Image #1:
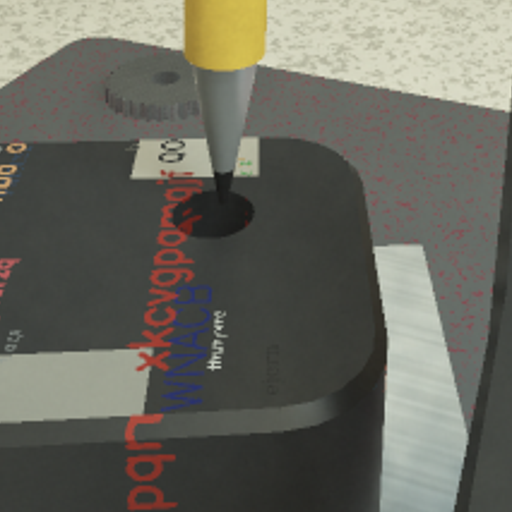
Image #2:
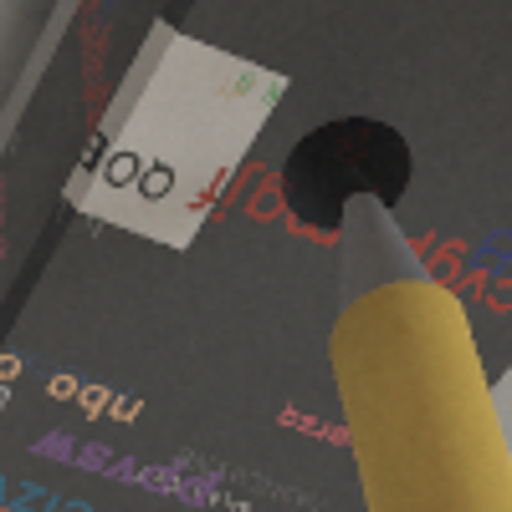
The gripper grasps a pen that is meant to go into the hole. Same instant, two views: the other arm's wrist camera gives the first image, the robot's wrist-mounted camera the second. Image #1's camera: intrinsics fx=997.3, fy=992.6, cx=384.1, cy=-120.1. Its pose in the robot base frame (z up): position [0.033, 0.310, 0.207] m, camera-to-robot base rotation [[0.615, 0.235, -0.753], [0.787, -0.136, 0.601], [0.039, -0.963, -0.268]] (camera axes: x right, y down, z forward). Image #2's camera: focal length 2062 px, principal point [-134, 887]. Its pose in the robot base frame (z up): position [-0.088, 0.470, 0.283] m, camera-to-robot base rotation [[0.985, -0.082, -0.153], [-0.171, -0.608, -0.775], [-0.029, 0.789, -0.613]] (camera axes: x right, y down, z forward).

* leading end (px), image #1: [223, 202]
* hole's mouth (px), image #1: [213, 213]
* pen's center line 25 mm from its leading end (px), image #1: [225, 33]
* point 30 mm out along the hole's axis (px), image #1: [211, 3]
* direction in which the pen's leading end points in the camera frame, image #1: [-0.06, 0.95, 0.31]
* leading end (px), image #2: [349, 168]
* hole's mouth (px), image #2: [346, 175]
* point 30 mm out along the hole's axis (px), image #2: [391, 402]
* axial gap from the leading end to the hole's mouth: 1.2 mm
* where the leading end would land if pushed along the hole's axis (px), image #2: [348, 160]
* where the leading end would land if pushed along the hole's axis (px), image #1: [223, 210]

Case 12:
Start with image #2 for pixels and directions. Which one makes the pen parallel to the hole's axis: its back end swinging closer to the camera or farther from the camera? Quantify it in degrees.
closer, 1°

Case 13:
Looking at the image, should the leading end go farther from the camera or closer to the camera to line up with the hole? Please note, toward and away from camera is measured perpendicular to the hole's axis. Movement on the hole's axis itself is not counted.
farther

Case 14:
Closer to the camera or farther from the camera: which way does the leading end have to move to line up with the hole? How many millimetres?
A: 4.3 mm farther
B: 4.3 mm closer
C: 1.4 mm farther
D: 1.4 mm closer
C

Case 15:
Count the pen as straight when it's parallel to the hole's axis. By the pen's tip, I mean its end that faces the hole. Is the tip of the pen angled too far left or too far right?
Too far left

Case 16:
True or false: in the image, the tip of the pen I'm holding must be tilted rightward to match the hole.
True

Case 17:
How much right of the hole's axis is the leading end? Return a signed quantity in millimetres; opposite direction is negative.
0.4

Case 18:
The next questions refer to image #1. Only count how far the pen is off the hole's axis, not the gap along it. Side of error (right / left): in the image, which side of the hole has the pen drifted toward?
Right
